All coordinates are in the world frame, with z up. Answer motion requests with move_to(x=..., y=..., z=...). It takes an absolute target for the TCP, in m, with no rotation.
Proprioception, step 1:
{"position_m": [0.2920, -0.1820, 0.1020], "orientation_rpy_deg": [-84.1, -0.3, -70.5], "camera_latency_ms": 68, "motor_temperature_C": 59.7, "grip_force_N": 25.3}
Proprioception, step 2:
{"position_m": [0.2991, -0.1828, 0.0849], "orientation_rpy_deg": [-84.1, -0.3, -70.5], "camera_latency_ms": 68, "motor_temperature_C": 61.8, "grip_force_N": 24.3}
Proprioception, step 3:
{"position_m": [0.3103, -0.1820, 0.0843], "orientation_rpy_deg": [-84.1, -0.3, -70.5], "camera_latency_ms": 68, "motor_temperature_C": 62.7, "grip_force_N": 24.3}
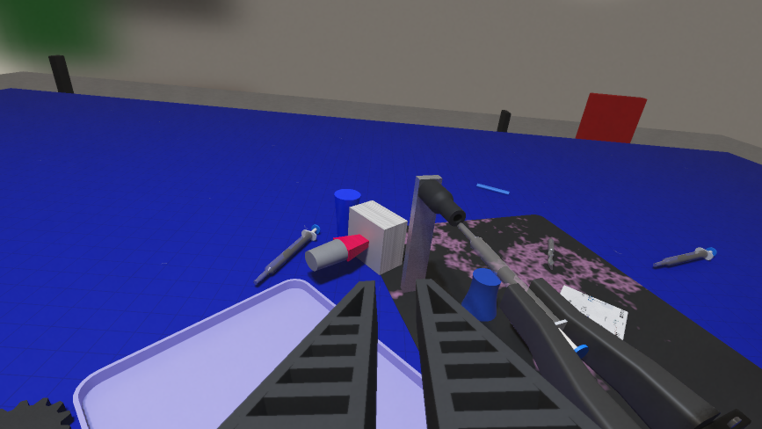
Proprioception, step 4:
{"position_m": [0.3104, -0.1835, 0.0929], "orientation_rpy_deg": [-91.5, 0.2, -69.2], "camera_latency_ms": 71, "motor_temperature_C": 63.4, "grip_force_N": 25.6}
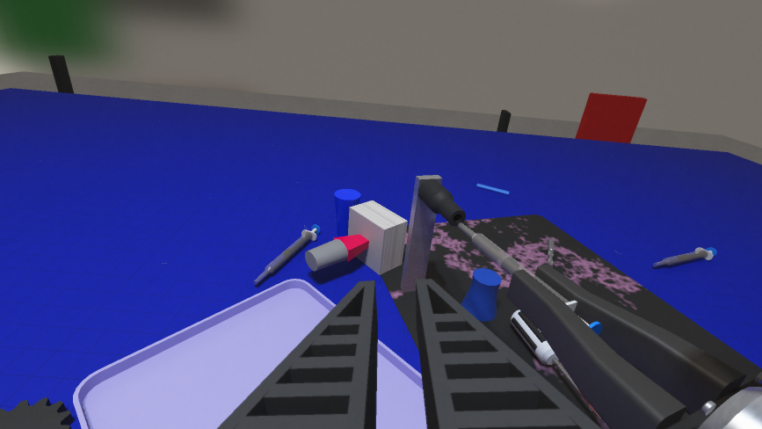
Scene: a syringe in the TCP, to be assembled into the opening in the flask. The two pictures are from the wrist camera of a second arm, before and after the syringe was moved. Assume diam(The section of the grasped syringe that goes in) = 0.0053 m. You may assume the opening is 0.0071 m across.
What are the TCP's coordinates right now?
[0.3104, -0.1835, 0.0929]
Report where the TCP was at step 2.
[0.2991, -0.1828, 0.0849]
